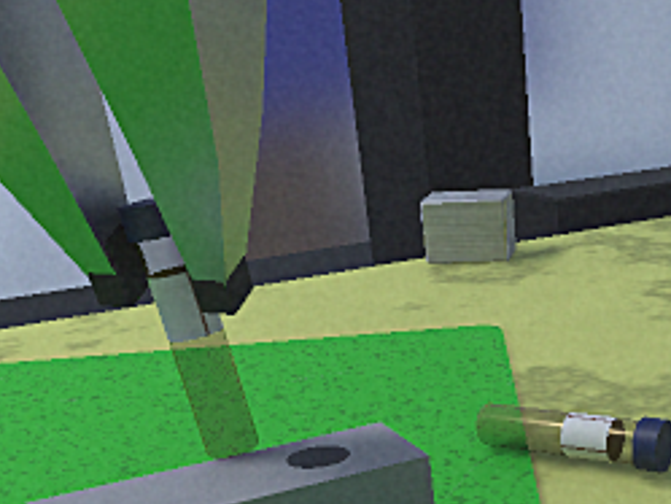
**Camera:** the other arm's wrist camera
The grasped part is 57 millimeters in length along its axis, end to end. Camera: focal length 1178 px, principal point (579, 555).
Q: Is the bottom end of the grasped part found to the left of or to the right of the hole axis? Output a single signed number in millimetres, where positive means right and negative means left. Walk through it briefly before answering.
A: Bottom at (234, 450), hole at (318, 456)
Gap along the axis ≈ 0.9 mm
Pushed straight in, it lands at (234, 453)
Its miss has a component of 81.7 px left
Scale that way ≈ 4.48 px/mm
Offset = 81.7 / 4.48 = 18.2 mm
Answer: -18.2

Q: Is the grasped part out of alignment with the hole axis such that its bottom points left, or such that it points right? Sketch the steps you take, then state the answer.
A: Bottom at (234, 450)
50 mm back along its center line: (162, 232)
If it were straight, that would be at (192, 229)
The difference has a component of 30.1 px left
At about 4.9 px/mm, that's 30.1 / 4.9 = 6.1 mm
Its tail end leans asin(6.1 / 50) = 7° that way, so its bottom points right
Answer: right

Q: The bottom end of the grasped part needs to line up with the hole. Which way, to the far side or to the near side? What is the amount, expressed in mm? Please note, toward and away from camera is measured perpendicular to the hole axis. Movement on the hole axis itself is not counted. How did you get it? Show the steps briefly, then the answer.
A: Bottom at (234, 450), hole at (318, 456)
Gap along the axis ≈ 0.9 mm
Pushed straight in, it lands at (234, 453)
Its miss has a component of 15.2 px to the far side
Scale that way ≈ 1.46 px/mm
Offset = 15.2 / 1.46 = 10.4 mm
Answer: near side, 10.4 mm

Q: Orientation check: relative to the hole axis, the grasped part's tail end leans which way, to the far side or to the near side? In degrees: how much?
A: far side, 2°

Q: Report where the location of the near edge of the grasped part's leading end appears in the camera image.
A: (234, 456)

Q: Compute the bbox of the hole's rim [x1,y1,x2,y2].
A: [286, 445, 350, 468]

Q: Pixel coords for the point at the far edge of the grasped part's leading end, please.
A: (233, 443)

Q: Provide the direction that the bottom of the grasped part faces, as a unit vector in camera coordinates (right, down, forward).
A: [0.18, 0.89, 0.43]

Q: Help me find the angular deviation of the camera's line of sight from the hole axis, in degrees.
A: 70°
